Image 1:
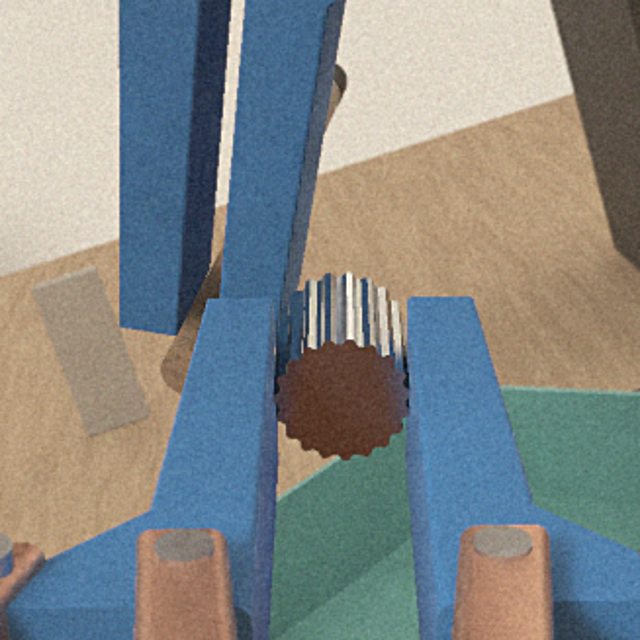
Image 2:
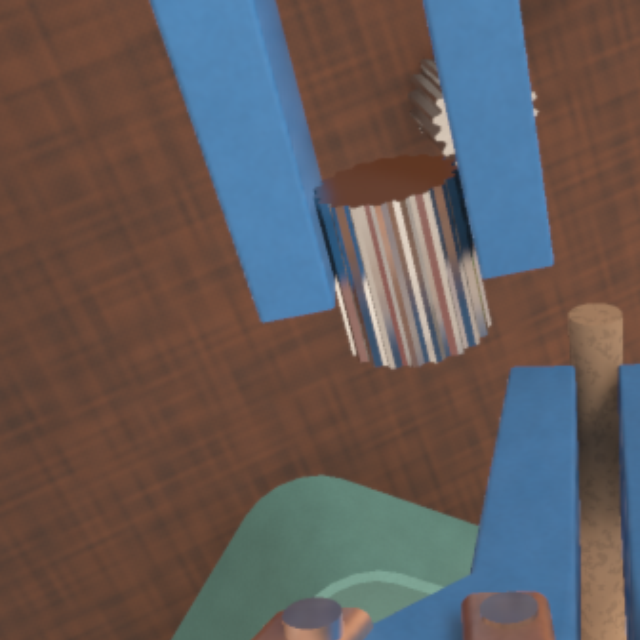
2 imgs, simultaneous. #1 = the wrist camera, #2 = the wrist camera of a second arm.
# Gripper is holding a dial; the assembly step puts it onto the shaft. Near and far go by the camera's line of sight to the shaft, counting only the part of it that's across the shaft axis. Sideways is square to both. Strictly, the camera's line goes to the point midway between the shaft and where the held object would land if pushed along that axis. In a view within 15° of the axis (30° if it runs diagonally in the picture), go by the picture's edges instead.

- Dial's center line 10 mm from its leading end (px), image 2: (399, 242)
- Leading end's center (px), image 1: (341, 329)
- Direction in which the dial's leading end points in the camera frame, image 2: [0.14, 0.86, 0.50]
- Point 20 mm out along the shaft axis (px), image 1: (143, 457)
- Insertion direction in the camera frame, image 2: [0.00, 0.87, 0.50]
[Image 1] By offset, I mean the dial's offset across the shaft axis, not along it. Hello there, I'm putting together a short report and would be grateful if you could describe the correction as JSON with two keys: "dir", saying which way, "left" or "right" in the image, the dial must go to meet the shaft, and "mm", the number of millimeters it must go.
{"dir": "left", "mm": 14}
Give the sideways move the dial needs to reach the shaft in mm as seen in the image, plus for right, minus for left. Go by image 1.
-14 mm
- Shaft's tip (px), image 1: (185, 372)
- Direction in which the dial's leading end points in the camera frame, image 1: [-0.03, -0.47, 0.88]
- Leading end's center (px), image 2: (421, 336)
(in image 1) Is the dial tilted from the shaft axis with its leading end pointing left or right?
Left
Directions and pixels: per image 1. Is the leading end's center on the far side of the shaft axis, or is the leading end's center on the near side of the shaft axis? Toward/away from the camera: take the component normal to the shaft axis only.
Near side
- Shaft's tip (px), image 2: (595, 314)
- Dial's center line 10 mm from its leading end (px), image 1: (342, 371)
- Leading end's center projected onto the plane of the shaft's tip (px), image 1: (344, 321)
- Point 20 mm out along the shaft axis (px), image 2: (591, 129)
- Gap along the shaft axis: 2 mm
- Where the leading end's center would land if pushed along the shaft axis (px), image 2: (423, 356)
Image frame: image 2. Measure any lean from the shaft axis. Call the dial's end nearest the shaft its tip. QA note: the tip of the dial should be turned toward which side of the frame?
Left
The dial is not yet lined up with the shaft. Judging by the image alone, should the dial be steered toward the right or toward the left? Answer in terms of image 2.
Toward the right
